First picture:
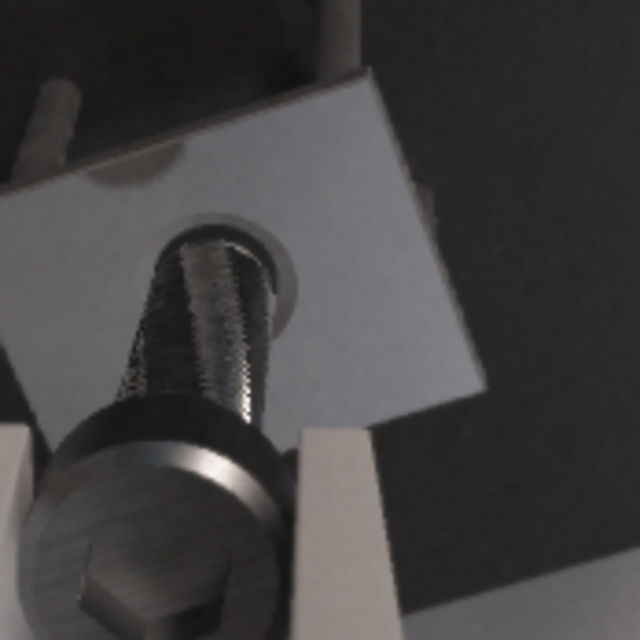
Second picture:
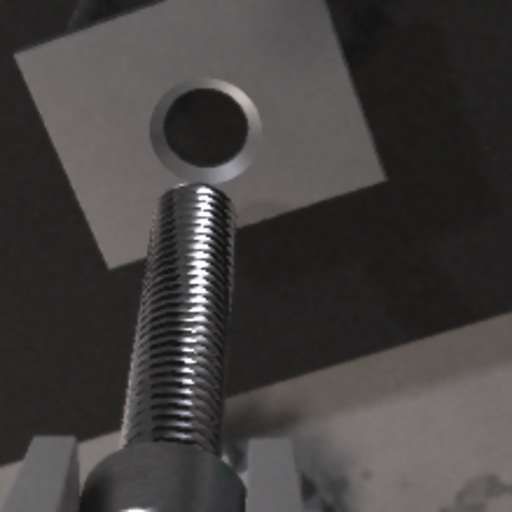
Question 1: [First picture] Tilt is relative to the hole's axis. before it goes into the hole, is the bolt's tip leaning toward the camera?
no
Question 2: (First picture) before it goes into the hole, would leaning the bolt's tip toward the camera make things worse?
no
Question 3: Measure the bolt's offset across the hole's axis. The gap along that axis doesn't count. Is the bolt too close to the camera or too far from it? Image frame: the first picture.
Too close
